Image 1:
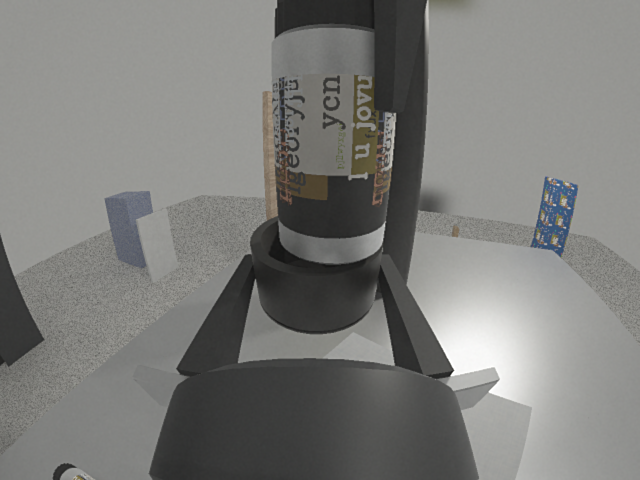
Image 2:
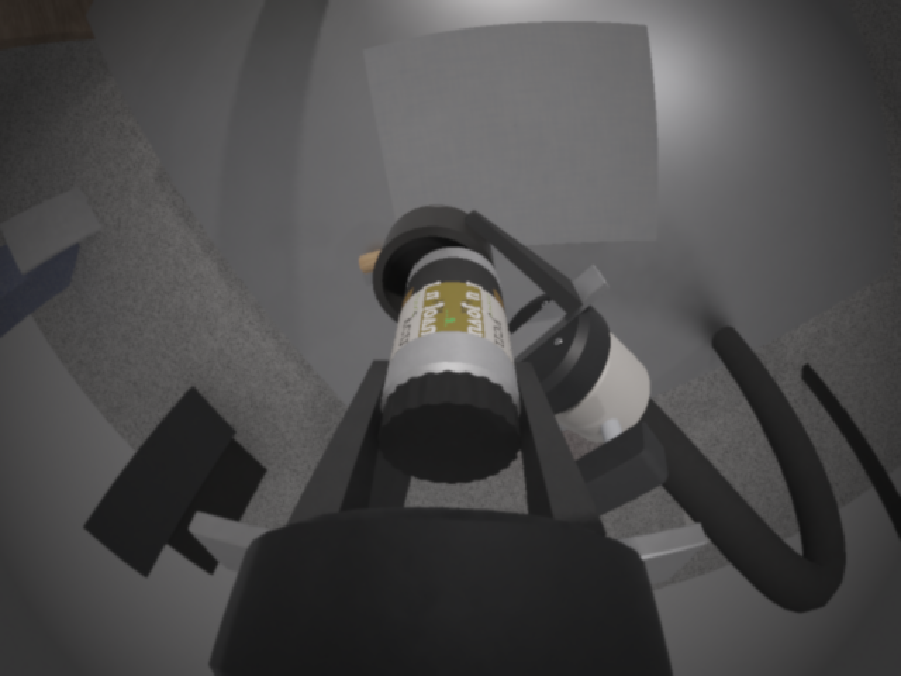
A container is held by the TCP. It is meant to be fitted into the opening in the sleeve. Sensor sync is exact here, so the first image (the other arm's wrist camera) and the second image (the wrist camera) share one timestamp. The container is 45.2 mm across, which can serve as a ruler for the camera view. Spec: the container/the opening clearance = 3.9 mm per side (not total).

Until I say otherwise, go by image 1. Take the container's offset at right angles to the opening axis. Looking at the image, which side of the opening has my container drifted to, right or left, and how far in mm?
Right, 6.7 mm
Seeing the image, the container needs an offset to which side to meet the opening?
The left
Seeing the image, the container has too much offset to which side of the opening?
The right
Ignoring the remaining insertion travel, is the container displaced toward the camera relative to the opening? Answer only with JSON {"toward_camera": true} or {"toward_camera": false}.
{"toward_camera": true}
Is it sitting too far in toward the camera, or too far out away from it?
Too far in toward the camera
